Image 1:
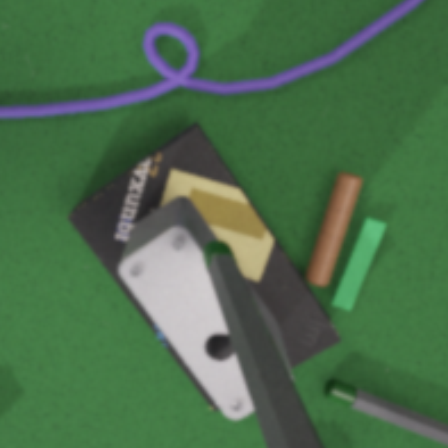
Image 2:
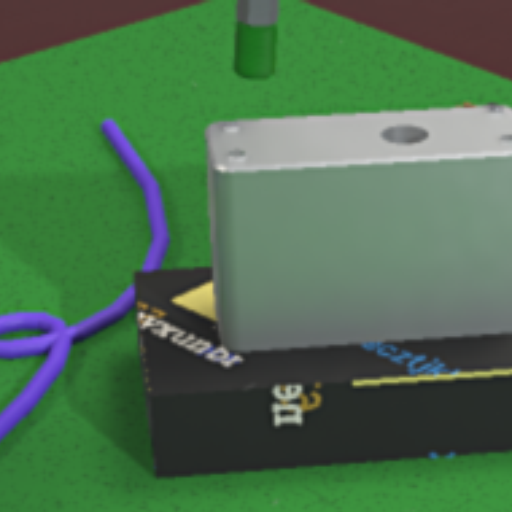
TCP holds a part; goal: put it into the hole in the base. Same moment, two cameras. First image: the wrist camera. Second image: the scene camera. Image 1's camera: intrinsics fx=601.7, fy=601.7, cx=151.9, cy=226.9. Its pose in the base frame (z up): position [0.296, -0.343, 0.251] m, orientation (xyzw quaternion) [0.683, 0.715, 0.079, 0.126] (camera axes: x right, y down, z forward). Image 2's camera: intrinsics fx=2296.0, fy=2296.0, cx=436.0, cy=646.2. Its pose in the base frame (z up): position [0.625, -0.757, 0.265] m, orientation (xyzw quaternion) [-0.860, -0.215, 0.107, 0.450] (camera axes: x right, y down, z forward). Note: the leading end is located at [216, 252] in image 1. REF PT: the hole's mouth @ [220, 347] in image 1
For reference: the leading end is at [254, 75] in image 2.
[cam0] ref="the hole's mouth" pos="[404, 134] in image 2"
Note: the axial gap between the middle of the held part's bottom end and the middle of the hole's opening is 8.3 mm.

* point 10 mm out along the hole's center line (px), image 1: [221, 361]
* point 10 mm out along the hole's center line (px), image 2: [404, 91]
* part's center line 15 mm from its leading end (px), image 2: [257, 8]
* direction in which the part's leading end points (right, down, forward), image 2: [-0.09, 0.86, 0.49]
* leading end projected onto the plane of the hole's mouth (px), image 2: [255, 110]
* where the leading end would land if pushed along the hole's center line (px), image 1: [215, 244]

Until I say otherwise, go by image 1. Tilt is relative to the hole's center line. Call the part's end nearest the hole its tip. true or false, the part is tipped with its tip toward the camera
true

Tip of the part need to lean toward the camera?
No

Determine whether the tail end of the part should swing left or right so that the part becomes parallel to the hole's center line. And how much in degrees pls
left, 6 degrees

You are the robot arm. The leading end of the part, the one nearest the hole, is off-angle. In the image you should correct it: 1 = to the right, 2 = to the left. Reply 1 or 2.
1

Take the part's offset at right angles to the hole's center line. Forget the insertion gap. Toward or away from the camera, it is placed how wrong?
Too much toward the camera

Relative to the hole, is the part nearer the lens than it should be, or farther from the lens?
Nearer

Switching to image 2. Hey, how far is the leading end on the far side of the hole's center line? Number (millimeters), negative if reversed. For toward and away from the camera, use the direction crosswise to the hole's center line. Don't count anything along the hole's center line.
15.2

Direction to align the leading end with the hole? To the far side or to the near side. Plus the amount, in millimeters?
near side, 15.2 mm
